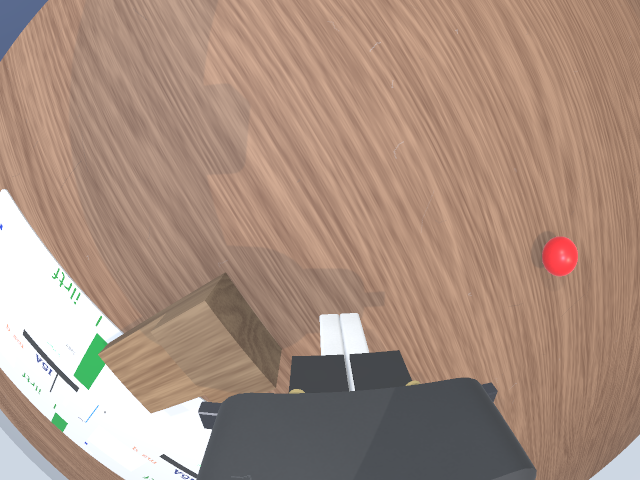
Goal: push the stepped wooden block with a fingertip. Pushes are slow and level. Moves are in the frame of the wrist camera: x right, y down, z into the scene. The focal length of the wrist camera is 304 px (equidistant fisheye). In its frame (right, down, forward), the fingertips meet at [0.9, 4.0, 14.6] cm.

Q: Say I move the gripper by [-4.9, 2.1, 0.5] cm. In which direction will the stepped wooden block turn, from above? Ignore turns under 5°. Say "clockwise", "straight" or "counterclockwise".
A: straight

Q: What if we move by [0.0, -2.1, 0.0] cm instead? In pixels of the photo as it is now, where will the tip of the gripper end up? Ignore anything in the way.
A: [339, 280]
